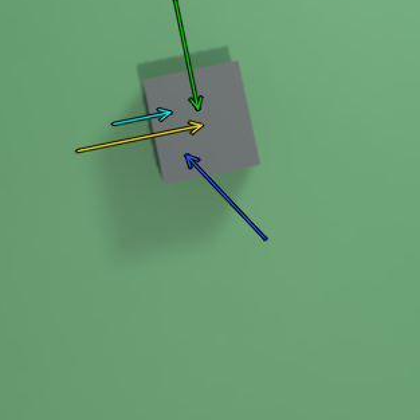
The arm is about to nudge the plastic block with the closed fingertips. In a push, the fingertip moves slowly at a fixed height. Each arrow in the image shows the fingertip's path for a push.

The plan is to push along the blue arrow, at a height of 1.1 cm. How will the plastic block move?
It slides, and turns clockwise by about 20° (seen from above).
